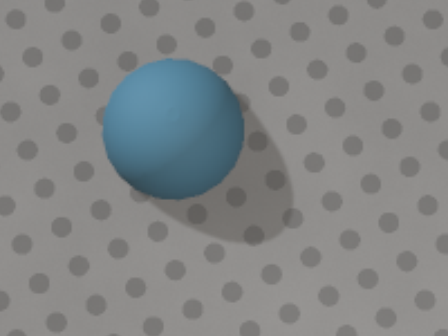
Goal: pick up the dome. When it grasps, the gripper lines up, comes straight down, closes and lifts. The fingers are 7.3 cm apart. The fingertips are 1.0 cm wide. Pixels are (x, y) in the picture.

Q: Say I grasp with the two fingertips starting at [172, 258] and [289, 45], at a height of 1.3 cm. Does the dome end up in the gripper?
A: No.
